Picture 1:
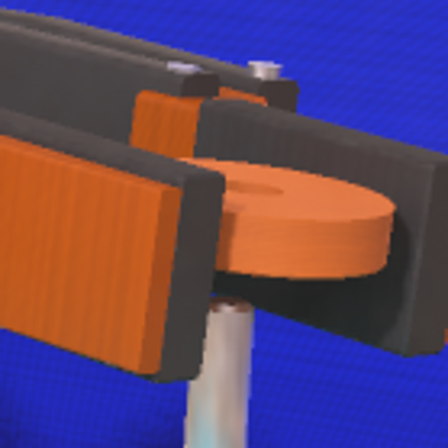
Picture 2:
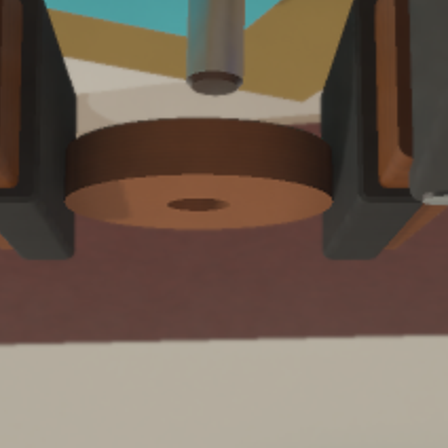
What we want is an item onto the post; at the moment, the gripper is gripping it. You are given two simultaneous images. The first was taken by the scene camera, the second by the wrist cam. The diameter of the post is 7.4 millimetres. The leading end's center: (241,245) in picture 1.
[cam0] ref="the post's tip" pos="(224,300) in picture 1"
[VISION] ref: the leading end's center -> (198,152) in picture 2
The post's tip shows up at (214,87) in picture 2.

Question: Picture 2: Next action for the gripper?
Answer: Tilt the item's back end 4.0° toward the camera, pivoting on its leading end. Move the item 1.8 mm right and 4.0 mm toward the camera. Then slide it straight on.
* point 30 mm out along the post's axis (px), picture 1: (239,48)
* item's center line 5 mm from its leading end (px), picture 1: (247,203)
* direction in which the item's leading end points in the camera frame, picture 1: [-0.11, 0.95, 0.28]
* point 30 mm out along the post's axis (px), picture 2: (208,319)
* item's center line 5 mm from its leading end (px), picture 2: (198,190)
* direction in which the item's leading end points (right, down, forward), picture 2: [0.00, -0.99, 0.16]
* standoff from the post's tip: 7.4 mm
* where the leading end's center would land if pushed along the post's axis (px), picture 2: (200,98)
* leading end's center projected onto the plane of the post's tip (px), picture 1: (237,307)
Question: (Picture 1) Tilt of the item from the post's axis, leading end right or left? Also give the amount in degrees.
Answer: left, 4.0°
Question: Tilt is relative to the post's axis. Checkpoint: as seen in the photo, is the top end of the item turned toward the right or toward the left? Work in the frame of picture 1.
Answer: right
